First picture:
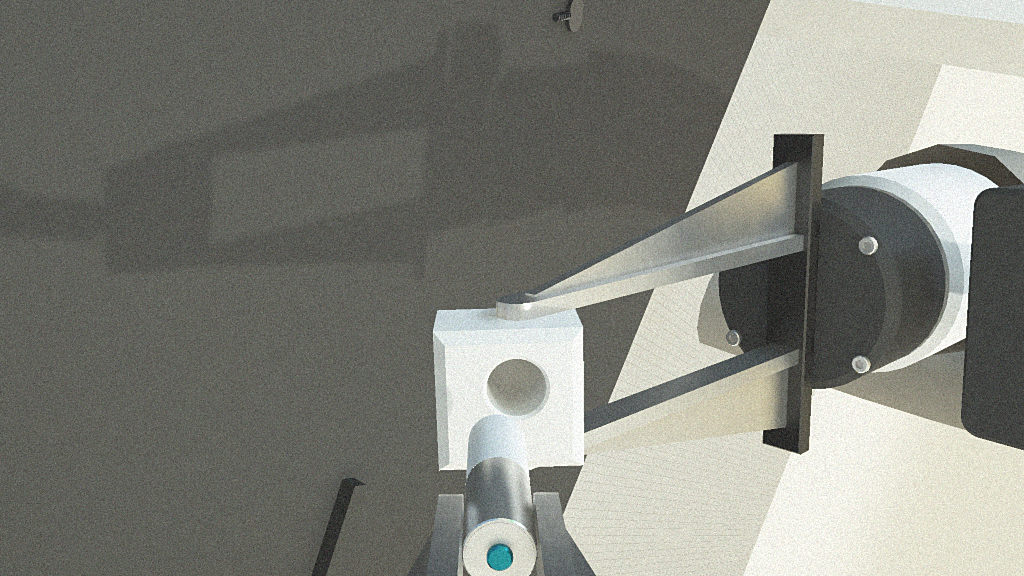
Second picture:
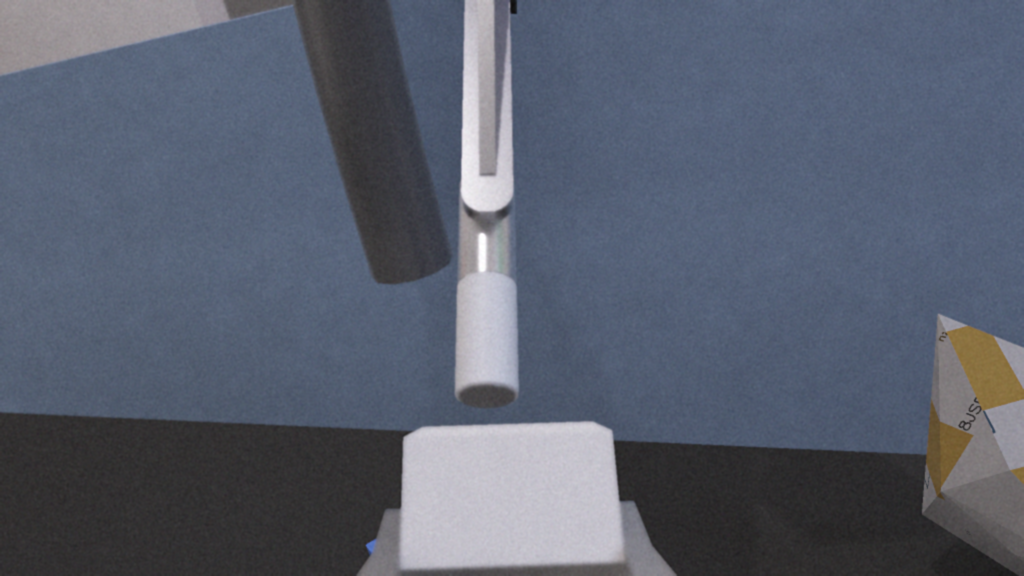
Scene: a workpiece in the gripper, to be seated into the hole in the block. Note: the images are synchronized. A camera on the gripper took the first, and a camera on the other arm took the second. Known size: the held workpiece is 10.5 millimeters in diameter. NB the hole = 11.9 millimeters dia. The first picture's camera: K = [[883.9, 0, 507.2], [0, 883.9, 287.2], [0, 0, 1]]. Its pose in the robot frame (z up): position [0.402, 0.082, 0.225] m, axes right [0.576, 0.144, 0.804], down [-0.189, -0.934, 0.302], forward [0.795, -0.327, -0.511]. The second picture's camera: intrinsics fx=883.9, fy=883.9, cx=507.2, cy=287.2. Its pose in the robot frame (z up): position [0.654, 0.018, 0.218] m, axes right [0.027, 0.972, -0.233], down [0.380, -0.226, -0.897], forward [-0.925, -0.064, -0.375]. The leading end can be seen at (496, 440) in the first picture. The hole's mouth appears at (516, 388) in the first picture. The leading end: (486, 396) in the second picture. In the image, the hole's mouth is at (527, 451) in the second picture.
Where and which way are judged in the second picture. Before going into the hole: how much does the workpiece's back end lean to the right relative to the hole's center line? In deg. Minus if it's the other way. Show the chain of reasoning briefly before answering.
Leading end at (486, 396)
30 mm back along its center line: (486, 246)
If it were straight, that would be at (483, 245)
The difference has a component of 3.2 px to the right
At about 5.47 px/mm, that's 3.2 / 5.47 = 0.6 mm
Its back end leans asin(0.6 / 30) = 1° that way, so its leading end points to the left
Answer: +1
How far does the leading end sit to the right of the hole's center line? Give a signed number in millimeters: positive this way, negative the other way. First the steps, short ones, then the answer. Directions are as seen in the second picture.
Leading end at (486, 396), hole at (527, 451)
Gap along the axis ≈ 11.2 mm
Pushed straight in, it lands at (488, 462)
Its miss has a component of 39.5 px to the left
Scale that way ≈ 6.38 px/mm
Offset = 39.5 / 6.38 = 6.2 mm
Answer: -6.2
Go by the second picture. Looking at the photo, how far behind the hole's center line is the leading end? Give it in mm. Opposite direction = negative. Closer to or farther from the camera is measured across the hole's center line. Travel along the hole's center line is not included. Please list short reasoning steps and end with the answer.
The second picture: leading end at (486, 396), hole at (527, 451)
The first picture: leading end at (496, 440), hole at (516, 388)
Let g be the gap along the axis, d the offset away from the second picture's camera, and s the offset to the right in the second picture
s ≈ -6.2 mm
In the second picture it looks 9.1 mm out along the axis: 0.94 g - 0.35 d - 0.01 s = 9.1
In the first picture it looks -4.8 mm across the axis (right is positive): -1.0 d + 0.09 s = -4.8
Solving: g = 11.2 mm, d = 4.2 mm
Answer: +4.2
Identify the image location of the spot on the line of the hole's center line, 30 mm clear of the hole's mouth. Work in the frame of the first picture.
(523, 447)
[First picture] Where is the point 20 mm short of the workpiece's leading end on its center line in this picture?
(497, 484)
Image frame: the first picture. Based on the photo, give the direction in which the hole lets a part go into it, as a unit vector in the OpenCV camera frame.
[-0.03, -0.21, 0.98]
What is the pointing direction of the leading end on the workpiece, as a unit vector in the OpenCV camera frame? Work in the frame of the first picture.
[-0.02, -0.19, 0.98]
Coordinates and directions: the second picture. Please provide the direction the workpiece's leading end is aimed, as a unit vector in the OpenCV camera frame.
[0.01, 0.86, -0.52]
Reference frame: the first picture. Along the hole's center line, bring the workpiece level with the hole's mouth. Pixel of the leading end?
(495, 419)
